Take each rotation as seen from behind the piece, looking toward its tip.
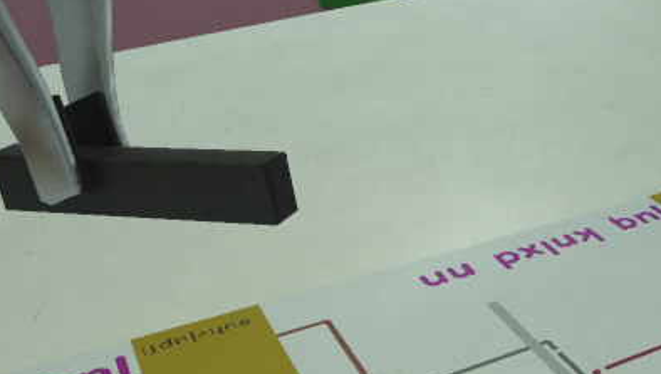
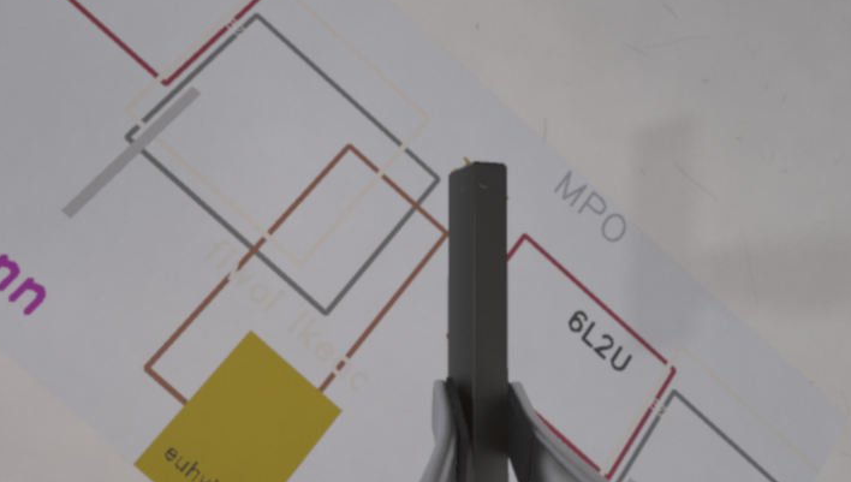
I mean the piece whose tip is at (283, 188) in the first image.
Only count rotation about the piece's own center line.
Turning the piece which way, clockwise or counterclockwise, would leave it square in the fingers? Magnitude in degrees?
14.0° counterclockwise

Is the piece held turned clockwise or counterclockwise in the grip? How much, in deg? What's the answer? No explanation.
14.0° clockwise
